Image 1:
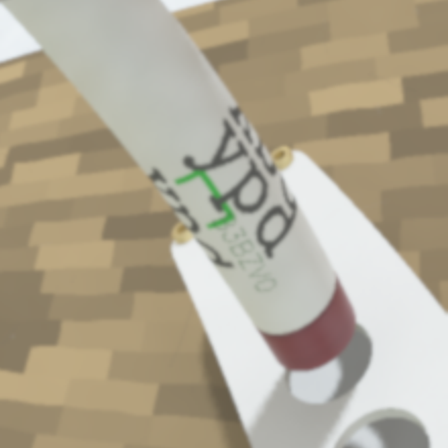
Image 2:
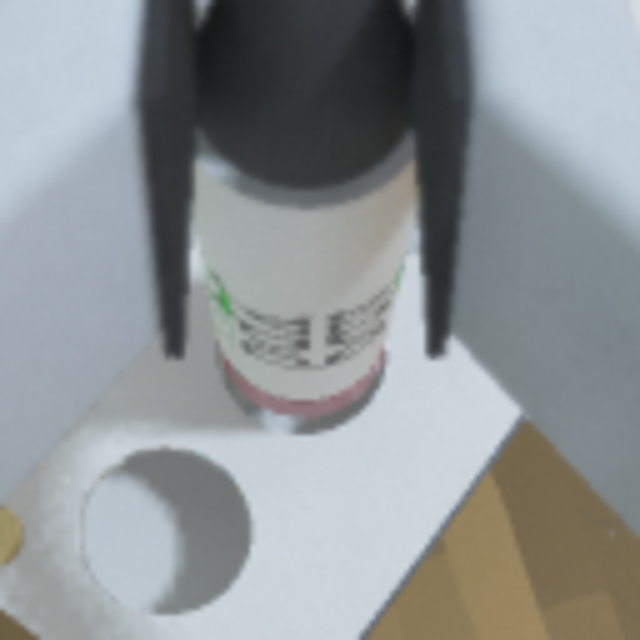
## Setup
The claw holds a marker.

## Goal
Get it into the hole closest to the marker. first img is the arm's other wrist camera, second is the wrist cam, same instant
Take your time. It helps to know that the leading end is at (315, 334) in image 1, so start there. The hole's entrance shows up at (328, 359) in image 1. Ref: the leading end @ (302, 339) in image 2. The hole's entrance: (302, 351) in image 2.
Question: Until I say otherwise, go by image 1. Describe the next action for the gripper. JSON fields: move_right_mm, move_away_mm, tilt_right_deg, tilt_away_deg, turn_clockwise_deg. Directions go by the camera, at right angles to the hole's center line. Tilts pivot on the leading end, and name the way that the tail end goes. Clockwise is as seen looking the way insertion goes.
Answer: {"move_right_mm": -0.1, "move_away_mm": 0.1, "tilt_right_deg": 0, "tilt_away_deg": -1, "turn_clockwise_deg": 0}
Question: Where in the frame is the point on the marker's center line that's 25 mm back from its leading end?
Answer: (257, 237)
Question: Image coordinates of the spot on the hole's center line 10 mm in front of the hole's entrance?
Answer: (310, 326)
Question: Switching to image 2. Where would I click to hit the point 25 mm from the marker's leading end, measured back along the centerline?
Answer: (303, 282)
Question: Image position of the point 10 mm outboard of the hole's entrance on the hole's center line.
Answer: (302, 333)
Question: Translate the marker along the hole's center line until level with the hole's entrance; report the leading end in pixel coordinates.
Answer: (302, 352)
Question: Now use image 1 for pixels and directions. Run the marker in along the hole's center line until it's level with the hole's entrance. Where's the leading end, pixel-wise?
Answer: (328, 360)
